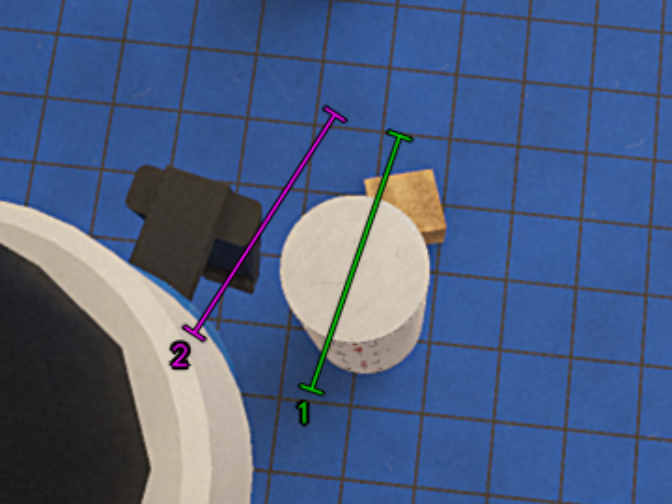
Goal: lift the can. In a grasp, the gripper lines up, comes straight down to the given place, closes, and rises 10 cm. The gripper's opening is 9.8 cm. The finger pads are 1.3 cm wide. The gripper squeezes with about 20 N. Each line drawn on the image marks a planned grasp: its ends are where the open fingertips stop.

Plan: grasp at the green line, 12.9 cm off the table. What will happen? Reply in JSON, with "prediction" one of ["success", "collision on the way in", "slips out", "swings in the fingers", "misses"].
{"prediction": "success"}
